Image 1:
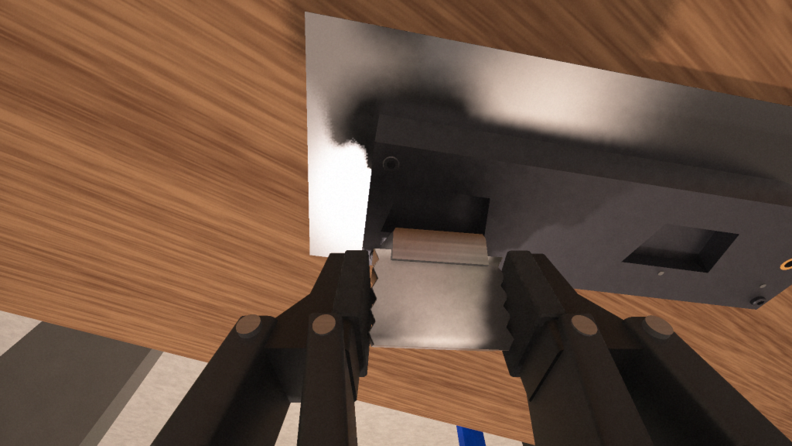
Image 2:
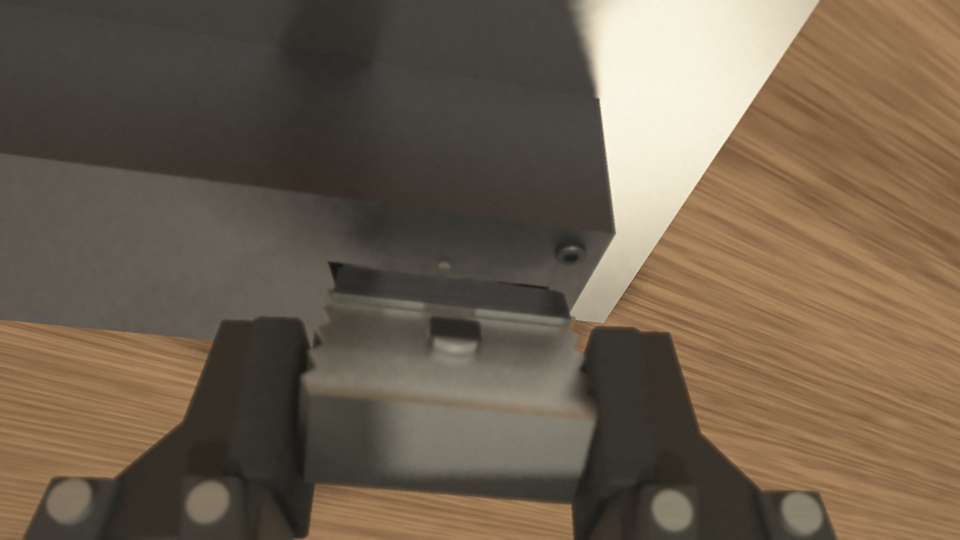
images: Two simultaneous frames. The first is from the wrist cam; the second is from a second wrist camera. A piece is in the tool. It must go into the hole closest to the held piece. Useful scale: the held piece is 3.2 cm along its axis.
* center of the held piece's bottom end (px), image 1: (433, 241)
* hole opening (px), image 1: (439, 216)
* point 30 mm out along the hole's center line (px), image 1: (454, 284)
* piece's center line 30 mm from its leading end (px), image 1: (436, 342)
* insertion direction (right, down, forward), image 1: [0.00, -0.58, 0.82]
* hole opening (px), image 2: (432, 303)
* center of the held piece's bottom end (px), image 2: (445, 322)
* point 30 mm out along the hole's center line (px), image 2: (425, 472)
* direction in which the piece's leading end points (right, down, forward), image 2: [-0.05, -0.45, 0.89]
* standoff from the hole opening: 7 mm
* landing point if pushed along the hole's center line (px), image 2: (447, 287)
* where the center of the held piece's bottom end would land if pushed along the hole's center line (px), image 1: (430, 228)
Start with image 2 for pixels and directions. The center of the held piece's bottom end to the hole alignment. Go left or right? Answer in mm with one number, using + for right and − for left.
-2
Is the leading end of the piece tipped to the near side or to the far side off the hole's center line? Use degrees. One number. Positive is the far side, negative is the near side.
29.0
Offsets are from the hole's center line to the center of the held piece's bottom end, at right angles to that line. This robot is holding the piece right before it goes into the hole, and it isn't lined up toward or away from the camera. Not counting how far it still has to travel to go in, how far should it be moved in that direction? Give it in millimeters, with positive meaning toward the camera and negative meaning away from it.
-5 mm
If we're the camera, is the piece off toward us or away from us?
toward us
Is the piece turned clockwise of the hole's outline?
No.
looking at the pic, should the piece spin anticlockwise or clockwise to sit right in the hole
clockwise
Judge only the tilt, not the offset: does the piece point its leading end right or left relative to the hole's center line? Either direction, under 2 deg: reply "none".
none
